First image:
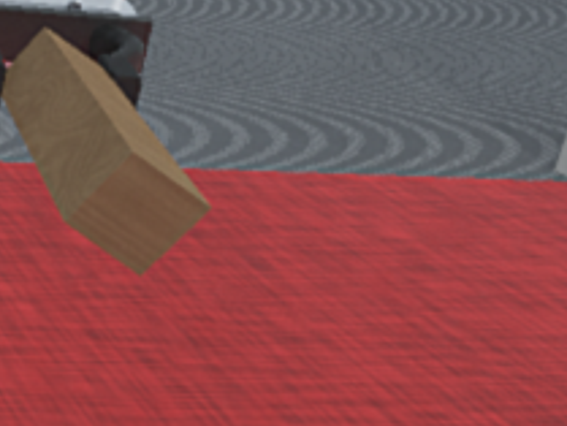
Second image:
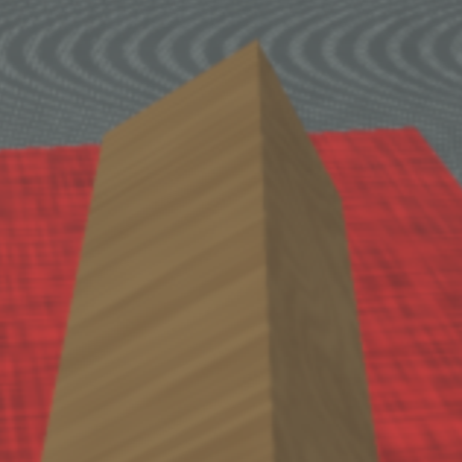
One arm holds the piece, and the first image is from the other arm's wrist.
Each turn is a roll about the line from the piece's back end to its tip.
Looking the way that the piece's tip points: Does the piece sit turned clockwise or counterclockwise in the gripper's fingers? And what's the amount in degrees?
Counterclockwise, 31.3°
